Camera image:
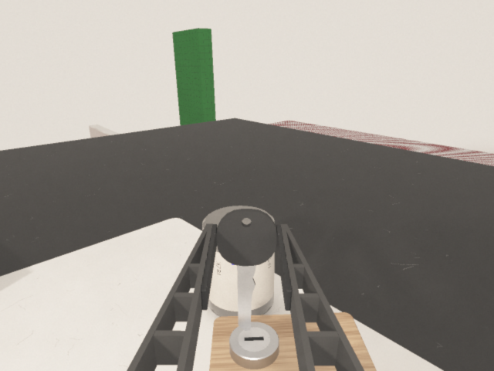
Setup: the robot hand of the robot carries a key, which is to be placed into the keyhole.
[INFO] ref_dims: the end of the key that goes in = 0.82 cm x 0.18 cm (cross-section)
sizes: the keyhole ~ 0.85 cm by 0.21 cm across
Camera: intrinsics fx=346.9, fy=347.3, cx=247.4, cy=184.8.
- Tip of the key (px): (247, 329)
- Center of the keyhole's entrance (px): (254, 338)
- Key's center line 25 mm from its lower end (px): (247, 280)
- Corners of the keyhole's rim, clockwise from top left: (244, 337), (263, 336), (263, 340), (244, 341)
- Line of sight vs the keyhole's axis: 46°
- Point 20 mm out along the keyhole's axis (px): (253, 301)
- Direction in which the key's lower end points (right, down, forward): [0.01, 0.95, 0.30]
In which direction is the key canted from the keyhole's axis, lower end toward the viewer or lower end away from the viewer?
Toward
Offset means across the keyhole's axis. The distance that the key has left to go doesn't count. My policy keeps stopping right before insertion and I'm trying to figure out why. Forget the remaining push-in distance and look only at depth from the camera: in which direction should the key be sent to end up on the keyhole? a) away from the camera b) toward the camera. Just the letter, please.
b
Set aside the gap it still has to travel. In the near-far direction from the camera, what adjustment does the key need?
Move it nearer the camera.
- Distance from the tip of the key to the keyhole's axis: 4 mm
